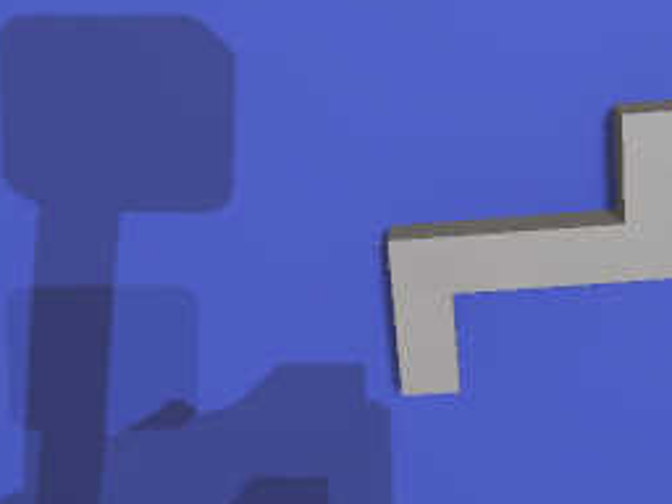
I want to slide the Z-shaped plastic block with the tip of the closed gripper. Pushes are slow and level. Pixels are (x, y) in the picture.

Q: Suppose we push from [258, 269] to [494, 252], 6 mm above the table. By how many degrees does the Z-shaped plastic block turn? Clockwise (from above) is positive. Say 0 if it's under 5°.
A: 0
